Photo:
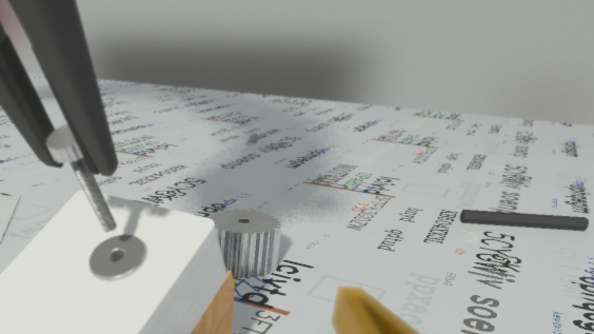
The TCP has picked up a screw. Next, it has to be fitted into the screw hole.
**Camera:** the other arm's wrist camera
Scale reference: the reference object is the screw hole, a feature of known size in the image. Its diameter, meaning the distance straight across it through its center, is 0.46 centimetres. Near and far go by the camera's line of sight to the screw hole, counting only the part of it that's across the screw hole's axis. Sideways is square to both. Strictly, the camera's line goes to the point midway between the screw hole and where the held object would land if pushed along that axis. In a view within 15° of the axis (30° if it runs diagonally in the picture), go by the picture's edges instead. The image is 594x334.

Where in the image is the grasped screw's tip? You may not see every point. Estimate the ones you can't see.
[110, 227]
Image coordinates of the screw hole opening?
[116, 255]
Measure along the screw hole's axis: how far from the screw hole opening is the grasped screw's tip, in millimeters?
8.8 mm
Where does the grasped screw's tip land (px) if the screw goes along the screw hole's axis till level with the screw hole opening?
[120, 250]
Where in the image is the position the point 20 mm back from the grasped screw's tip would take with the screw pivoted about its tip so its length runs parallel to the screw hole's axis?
[83, 168]
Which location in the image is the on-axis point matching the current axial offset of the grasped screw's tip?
[106, 232]
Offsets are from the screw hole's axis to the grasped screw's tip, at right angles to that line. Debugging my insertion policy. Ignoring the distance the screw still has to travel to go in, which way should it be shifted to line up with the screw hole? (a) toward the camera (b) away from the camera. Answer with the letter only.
a
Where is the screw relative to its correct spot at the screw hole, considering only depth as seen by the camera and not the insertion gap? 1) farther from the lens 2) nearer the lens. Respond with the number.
1
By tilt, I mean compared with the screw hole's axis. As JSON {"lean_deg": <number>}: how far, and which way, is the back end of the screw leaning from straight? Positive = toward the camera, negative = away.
{"lean_deg": 1.9}
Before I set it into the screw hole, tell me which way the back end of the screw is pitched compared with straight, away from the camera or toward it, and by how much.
Toward the camera by 1.9°
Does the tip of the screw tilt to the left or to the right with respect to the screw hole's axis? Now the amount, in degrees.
1.4° right
